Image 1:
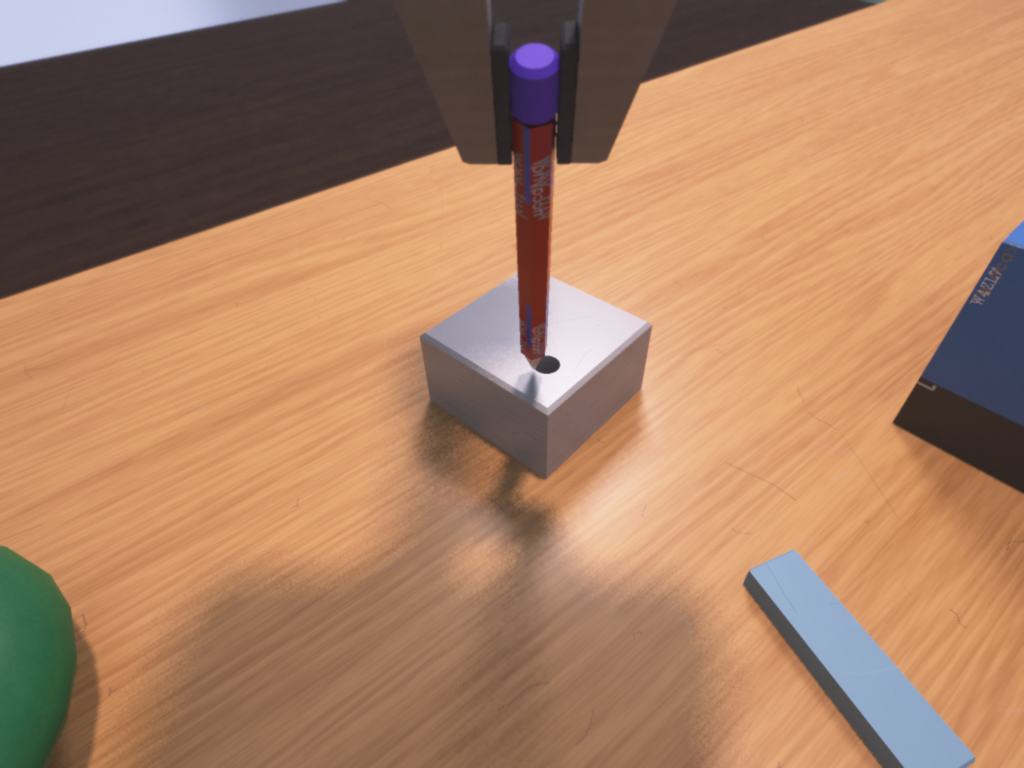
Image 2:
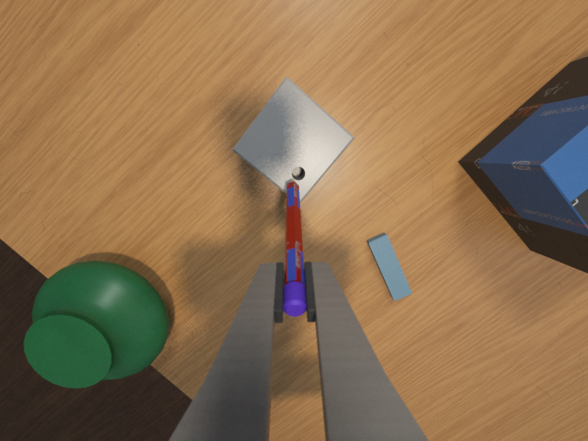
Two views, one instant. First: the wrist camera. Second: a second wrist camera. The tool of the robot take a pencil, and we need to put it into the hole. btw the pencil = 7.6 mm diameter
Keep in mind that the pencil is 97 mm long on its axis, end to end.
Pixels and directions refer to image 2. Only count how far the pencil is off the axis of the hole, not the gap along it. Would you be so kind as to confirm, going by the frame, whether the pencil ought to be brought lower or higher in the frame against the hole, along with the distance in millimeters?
Higher, 3 mm
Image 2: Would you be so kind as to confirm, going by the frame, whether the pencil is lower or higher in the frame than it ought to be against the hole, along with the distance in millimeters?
Lower, 3 mm
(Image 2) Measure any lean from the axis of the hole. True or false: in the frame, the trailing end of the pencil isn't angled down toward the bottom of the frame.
False
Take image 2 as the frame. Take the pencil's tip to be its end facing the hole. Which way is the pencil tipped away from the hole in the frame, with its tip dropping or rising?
rising
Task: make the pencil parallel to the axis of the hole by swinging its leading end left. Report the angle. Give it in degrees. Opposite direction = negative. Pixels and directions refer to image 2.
0
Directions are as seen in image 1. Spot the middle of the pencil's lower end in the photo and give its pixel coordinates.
[533, 368]
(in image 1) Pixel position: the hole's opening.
[546, 364]
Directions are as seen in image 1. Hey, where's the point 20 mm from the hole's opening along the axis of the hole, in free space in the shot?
[547, 309]
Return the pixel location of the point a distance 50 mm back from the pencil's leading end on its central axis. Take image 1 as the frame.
[534, 259]
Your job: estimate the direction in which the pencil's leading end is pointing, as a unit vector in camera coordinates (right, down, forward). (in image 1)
[0.03, 0.44, 0.90]
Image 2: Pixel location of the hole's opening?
[298, 173]
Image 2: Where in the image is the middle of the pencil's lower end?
[292, 178]
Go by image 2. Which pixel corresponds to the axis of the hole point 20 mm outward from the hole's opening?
[299, 176]
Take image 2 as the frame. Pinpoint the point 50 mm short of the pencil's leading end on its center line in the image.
[293, 225]
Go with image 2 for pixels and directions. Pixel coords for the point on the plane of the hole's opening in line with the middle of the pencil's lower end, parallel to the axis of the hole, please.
[292, 178]
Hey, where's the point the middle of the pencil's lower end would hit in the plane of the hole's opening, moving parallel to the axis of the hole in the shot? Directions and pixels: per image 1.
[533, 371]
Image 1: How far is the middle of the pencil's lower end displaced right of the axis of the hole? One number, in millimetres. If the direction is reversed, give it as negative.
-4
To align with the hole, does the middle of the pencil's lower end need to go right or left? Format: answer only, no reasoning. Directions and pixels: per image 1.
Right
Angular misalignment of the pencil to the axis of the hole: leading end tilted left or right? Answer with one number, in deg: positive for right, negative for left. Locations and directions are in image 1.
0
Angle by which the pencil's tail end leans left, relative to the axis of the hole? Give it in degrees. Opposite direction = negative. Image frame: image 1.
0
